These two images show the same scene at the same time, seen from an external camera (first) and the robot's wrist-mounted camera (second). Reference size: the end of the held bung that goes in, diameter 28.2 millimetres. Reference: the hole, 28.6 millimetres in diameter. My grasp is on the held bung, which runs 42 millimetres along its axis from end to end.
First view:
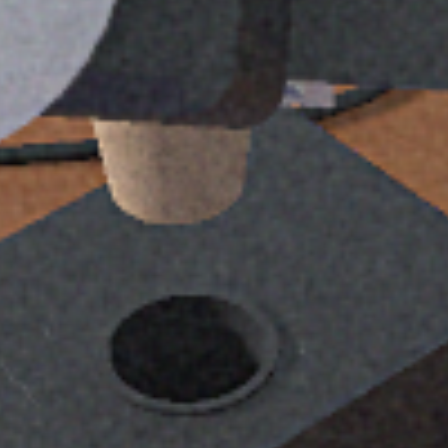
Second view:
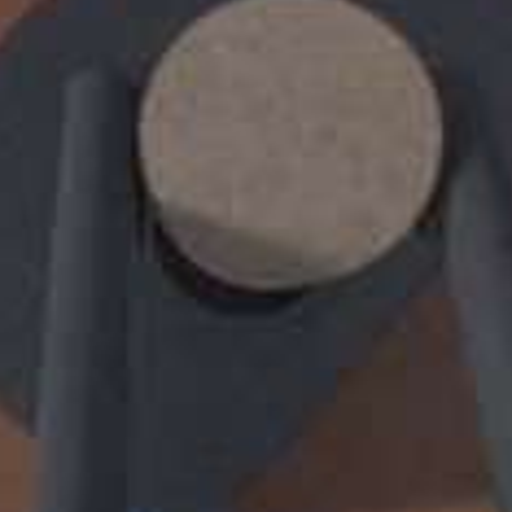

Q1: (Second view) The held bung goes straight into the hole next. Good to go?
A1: Yes. It's lined up and straight, so guide it straight in.

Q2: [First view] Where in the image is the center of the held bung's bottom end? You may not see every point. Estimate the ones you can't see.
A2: (176, 181)

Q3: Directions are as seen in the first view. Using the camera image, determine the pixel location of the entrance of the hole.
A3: (187, 347)

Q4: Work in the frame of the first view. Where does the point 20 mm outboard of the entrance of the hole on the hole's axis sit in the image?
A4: (182, 263)

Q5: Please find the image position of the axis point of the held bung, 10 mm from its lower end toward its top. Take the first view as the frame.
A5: (174, 135)

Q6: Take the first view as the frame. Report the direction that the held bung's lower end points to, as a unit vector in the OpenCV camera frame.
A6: [0.03, 0.72, 0.69]

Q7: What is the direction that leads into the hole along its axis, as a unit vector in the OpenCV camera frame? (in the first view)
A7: [0.03, 0.72, 0.69]

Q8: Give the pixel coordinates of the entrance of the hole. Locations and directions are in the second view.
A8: (245, 226)

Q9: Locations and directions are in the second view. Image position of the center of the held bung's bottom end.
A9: (262, 192)

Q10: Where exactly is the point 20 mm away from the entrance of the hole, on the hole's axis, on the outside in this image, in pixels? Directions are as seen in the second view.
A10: (253, 210)

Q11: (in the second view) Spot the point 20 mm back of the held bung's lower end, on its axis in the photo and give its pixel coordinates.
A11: (274, 168)

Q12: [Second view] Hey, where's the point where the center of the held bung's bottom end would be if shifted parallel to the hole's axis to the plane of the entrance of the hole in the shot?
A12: (245, 227)

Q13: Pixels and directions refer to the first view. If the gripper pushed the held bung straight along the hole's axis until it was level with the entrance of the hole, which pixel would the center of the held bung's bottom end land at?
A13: (187, 348)
